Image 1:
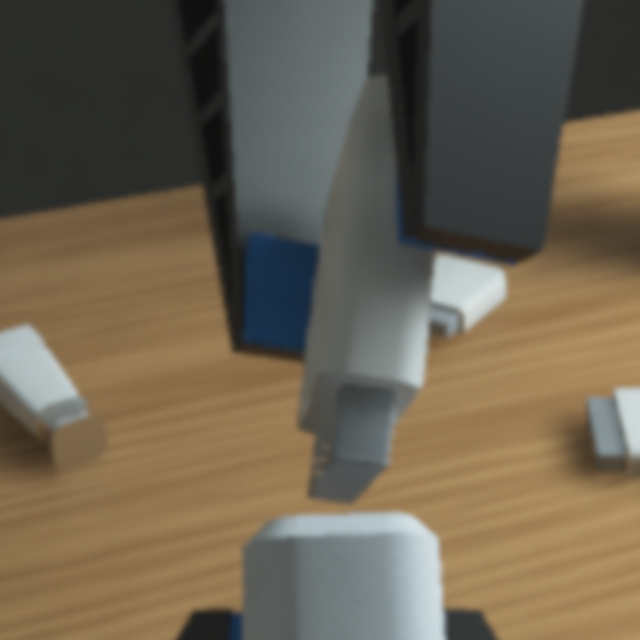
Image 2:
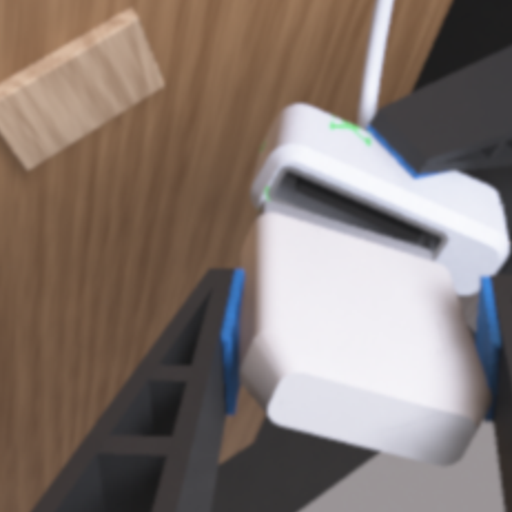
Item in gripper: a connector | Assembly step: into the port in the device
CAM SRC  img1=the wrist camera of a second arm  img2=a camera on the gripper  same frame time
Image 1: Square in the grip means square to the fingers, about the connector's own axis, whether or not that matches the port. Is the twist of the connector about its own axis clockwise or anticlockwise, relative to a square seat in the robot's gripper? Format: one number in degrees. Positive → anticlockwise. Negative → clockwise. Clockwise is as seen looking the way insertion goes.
-22
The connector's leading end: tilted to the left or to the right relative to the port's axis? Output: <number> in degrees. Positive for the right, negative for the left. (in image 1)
-10
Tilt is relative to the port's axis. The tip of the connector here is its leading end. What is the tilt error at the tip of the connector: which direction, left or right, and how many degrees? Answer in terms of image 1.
Left, 10°
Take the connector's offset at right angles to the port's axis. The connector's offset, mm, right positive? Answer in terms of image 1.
1 mm
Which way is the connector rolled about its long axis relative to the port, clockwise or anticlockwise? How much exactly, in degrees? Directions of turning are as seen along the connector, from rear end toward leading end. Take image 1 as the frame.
anticlockwise, 4 deg
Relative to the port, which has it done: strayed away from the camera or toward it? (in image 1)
away
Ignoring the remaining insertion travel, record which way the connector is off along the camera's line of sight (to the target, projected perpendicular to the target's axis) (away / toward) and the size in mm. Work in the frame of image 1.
Away, 3 mm
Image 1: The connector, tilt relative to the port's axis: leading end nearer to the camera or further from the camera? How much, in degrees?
further, 4 deg
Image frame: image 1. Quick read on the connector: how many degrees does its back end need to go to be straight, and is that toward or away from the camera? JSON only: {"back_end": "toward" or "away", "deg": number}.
{"back_end": "away", "deg": 4}
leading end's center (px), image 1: (343, 484)
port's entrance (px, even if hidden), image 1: (337, 566)
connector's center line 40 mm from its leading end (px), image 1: (385, 149)
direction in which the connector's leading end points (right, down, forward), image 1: [-0.13, 0.94, -0.31]
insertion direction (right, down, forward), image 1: [0.04, 0.92, -0.38]
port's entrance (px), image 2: (358, 216)
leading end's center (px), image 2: (342, 238)
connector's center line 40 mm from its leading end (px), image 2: (371, 403)
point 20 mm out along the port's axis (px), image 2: (354, 292)
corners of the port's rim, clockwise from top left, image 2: (286, 169), (444, 237), (427, 262), (271, 195)
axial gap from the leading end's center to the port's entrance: 9 mm
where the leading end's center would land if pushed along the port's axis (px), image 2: (345, 205)
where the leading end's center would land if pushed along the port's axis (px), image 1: (347, 571)
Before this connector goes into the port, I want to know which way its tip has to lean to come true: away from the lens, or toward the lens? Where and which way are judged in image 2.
Toward the lens
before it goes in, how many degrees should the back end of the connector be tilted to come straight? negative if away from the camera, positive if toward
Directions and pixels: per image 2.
-7°
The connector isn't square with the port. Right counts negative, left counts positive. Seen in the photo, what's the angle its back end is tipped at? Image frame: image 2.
-8°
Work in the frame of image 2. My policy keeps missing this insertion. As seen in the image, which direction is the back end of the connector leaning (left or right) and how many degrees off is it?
Right, 8 degrees
